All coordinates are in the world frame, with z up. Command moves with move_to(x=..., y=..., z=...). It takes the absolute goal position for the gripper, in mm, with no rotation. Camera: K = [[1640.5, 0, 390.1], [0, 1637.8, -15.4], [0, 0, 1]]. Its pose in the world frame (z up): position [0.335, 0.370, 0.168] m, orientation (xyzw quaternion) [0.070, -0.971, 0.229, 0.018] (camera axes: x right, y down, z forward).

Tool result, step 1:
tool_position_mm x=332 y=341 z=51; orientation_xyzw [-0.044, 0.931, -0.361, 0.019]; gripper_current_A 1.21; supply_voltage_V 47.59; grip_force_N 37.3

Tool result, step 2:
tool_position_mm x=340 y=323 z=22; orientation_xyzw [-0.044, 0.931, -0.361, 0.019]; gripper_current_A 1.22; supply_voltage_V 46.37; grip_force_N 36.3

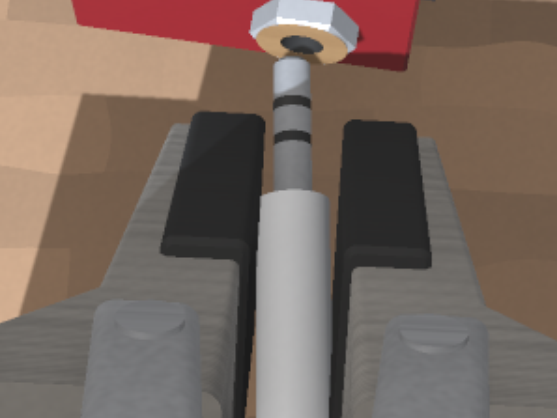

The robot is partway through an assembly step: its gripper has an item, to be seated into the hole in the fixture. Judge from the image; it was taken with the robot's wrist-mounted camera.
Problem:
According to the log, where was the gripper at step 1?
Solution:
x=332 y=341 z=51
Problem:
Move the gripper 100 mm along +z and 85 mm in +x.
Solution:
move_to(x=425, y=323, z=122)
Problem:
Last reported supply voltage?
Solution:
46.37 V
